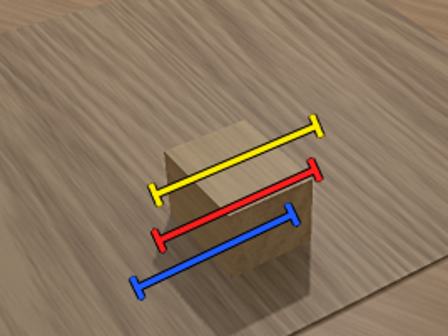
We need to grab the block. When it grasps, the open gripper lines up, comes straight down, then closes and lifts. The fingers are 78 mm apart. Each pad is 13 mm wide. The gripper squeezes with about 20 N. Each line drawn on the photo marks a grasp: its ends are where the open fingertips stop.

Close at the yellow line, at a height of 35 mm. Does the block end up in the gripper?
No.
